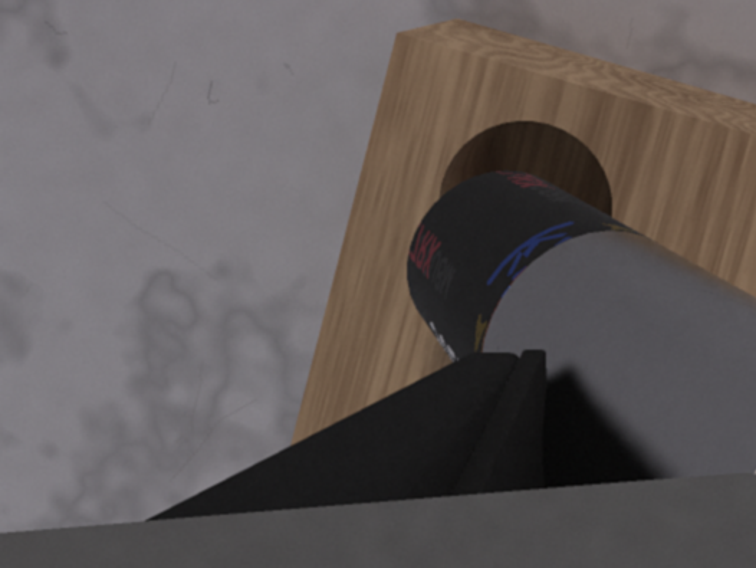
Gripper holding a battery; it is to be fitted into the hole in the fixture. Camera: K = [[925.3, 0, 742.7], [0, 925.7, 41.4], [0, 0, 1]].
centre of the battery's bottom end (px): (497, 257)

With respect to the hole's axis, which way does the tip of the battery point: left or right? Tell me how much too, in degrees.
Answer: left, 30°

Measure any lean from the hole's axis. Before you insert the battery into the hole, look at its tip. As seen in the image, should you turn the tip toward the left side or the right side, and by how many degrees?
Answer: The right side, 30 degrees

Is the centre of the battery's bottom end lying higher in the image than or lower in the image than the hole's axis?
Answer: lower
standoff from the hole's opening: 14 mm
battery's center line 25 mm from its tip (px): (571, 323)
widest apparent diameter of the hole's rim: 174 px
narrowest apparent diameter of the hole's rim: 168 px
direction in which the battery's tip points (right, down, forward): [-0.51, -0.05, 0.86]
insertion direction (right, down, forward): [-0.01, -0.10, 1.00]

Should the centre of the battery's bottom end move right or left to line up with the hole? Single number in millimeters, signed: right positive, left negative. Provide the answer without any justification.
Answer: 0
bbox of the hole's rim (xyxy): [439, 121, 611, 289]
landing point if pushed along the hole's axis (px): (524, 223)
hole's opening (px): (525, 206)

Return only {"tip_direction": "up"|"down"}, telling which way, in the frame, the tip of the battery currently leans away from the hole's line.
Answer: {"tip_direction": "down"}

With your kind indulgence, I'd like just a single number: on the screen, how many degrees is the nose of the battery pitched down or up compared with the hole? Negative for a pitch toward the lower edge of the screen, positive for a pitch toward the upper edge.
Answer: -2°
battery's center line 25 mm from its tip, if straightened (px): (428, 346)
